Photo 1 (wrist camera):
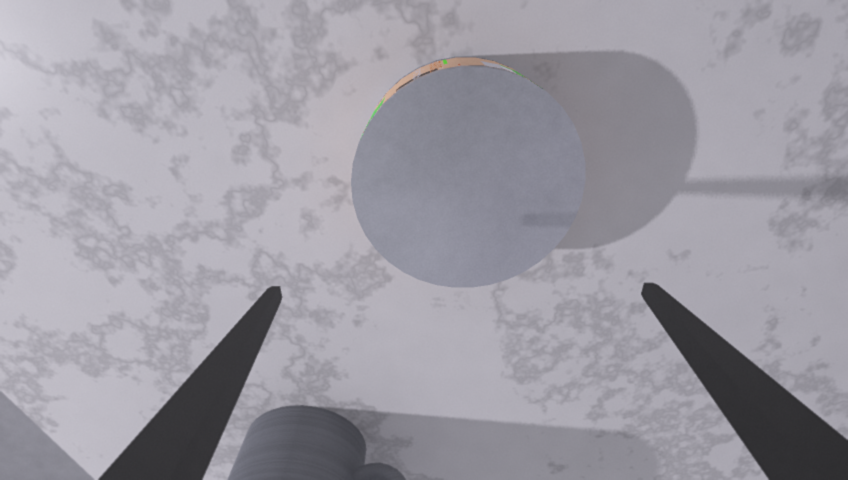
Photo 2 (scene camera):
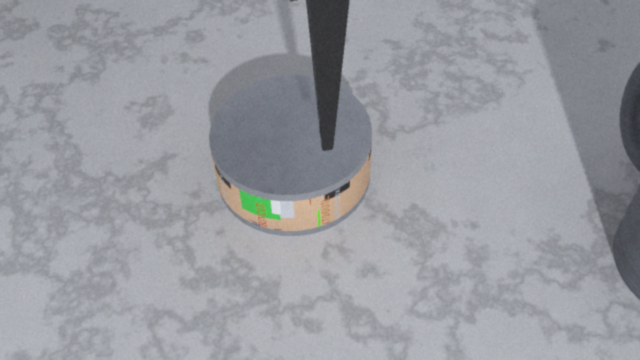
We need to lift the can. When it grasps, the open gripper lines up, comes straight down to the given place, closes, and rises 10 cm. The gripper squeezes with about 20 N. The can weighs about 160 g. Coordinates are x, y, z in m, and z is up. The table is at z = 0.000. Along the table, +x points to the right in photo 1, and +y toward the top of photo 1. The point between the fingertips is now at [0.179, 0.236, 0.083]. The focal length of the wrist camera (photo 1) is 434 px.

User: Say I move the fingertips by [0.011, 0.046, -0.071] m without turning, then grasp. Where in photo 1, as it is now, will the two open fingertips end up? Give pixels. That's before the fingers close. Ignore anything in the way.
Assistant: [346, 80] and [616, 77]

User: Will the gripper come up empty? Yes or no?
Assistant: Yes
